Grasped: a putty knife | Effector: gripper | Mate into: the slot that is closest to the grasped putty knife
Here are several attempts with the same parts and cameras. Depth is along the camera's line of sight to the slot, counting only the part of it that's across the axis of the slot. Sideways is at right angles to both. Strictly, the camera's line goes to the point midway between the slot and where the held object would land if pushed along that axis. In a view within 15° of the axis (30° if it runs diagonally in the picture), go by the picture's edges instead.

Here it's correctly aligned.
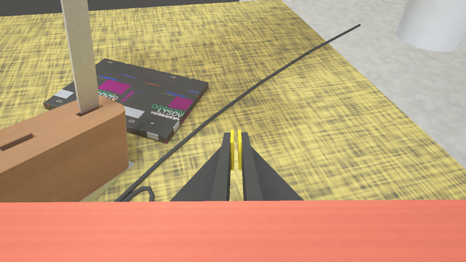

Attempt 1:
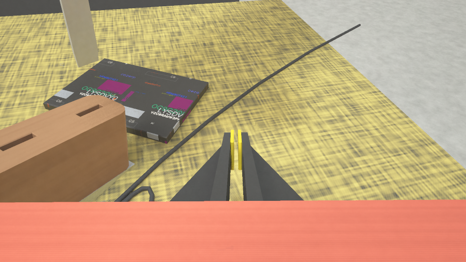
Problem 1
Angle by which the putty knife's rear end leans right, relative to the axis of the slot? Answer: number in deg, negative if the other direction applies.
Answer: -4
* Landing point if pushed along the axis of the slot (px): (94, 109)

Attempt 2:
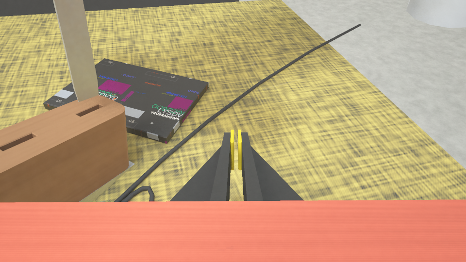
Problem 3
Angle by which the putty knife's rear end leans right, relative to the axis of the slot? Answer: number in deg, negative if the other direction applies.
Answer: -3
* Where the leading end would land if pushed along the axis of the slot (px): (90, 111)

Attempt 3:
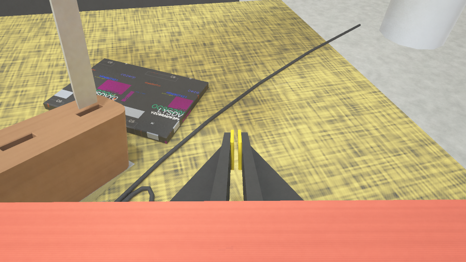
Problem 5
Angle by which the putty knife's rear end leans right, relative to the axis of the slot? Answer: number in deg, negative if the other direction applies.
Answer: -4
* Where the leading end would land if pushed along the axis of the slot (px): (89, 112)

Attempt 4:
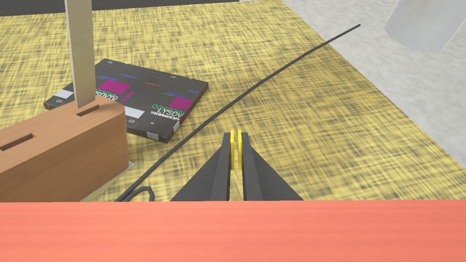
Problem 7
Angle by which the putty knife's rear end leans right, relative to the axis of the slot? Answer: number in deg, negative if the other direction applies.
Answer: 3
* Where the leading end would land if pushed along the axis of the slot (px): (87, 110)

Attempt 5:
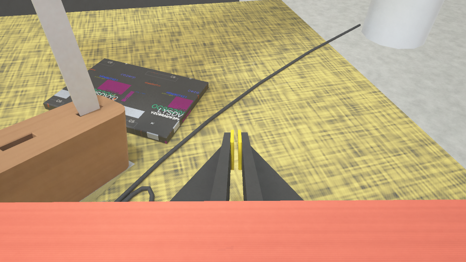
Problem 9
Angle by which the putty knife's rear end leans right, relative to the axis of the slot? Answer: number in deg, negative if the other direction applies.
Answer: -12
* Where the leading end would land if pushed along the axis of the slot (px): (90, 113)
